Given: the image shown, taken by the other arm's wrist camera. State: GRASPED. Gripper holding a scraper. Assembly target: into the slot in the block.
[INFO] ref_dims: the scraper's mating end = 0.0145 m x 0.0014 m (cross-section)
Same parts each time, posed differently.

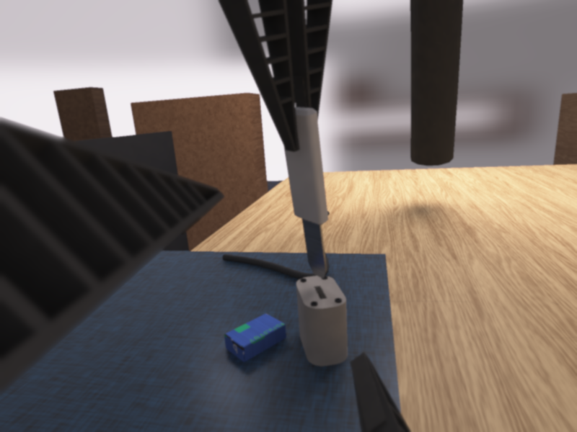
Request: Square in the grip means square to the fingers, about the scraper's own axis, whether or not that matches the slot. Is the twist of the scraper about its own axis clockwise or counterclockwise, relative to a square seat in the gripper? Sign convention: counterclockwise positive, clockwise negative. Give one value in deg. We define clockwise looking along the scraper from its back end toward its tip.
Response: 0.0
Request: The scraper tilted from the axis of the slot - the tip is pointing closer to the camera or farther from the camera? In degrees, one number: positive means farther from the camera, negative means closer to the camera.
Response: +13.4
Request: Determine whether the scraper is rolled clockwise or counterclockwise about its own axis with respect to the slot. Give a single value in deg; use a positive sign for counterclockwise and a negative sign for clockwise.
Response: +34.6
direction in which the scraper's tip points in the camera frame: [0.14, 0.87, 0.47]

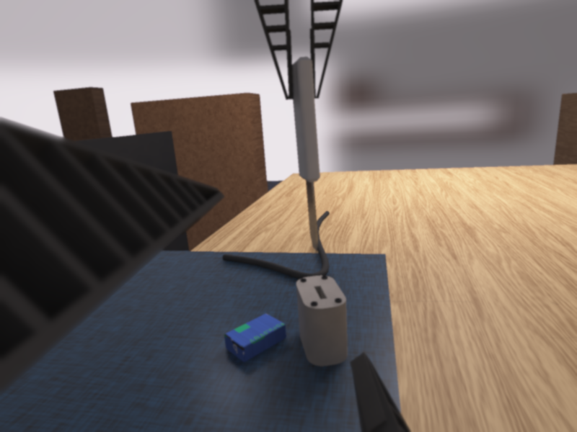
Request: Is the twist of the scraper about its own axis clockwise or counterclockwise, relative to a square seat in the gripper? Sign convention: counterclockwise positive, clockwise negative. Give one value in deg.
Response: +14.3
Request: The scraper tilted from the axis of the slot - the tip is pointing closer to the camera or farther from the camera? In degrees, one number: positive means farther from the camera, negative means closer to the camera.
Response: -2.0
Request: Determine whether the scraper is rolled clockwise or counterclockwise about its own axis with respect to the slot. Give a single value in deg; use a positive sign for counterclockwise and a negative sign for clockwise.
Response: +2.3
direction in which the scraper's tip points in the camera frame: [0.09, 0.97, 0.23]

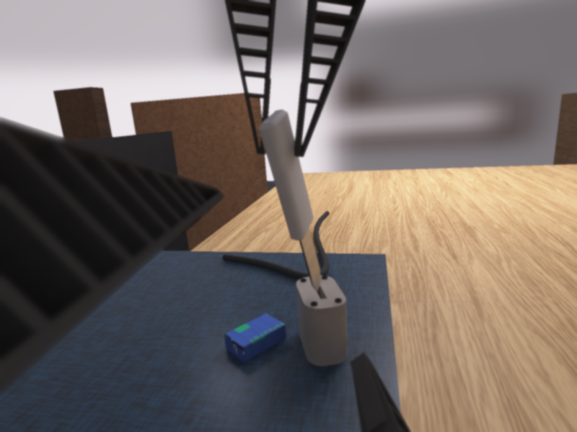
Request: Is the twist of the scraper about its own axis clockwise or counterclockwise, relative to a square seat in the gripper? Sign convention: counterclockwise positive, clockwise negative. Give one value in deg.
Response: -26.6
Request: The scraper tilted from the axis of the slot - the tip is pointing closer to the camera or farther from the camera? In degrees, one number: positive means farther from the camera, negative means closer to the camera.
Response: +15.3
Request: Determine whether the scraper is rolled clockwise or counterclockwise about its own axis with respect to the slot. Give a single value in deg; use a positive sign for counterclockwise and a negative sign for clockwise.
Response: -30.1
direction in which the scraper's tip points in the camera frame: [0.24, 0.84, 0.49]
